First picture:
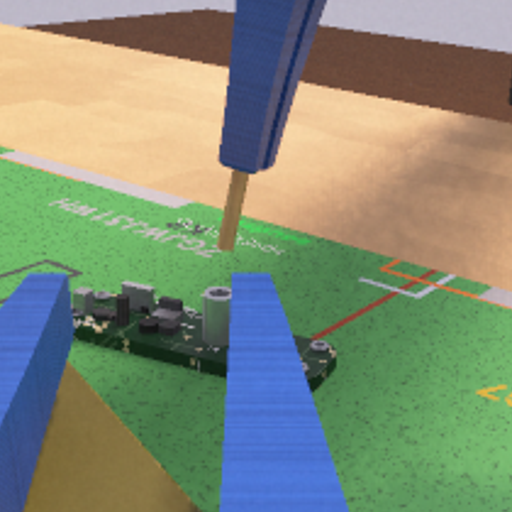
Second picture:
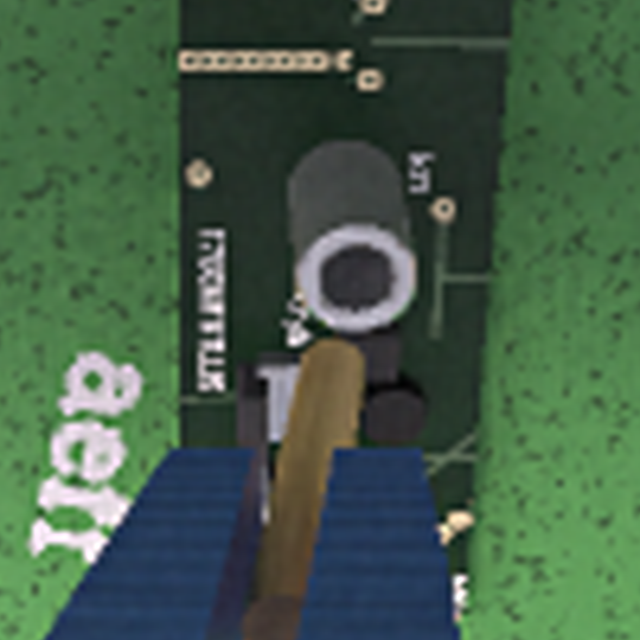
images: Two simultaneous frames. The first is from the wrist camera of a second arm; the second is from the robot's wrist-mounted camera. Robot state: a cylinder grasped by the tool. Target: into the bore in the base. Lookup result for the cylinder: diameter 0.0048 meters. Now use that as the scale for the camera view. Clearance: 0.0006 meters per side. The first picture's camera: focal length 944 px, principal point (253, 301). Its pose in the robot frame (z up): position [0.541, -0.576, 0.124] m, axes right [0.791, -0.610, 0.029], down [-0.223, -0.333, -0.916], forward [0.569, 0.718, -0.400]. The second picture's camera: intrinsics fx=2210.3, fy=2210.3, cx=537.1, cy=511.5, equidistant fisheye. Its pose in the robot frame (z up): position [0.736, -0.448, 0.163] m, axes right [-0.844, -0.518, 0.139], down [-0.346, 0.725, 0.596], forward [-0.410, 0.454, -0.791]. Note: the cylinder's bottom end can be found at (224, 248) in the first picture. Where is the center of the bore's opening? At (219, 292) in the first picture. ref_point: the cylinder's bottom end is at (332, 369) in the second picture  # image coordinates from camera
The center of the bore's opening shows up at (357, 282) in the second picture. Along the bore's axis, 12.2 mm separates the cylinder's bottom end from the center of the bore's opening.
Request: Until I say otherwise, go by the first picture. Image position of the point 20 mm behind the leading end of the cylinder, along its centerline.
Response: (239, 179)
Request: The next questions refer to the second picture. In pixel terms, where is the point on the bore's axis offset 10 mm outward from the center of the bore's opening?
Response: (367, 353)
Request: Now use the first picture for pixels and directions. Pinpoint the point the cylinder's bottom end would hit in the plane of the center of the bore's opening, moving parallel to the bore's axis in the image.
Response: (223, 288)
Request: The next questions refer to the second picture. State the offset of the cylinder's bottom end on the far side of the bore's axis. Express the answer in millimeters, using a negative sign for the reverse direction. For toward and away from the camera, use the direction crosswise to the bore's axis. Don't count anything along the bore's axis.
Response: -0.4
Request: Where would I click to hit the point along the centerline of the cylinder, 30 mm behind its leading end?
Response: (291, 583)
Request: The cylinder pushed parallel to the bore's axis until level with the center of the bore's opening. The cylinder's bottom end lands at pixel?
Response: (322, 281)
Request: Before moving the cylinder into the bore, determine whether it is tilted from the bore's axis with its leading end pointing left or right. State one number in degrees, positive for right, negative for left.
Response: 7.4
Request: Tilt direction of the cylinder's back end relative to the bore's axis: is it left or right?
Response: left
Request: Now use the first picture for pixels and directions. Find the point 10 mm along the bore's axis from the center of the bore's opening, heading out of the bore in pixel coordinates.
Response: (219, 258)
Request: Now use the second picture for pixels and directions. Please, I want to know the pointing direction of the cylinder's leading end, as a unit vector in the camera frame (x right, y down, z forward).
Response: [0.00, -0.48, 0.88]
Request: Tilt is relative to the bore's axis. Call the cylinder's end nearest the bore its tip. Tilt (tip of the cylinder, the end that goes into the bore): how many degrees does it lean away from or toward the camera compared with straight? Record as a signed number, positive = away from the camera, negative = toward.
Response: 8.9°
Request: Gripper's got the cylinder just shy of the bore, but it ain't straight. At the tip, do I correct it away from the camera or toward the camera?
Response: Toward
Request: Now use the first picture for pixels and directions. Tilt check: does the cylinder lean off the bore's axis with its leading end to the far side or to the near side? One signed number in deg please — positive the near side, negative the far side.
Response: 4.2
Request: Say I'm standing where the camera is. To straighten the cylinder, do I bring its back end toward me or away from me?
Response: Toward
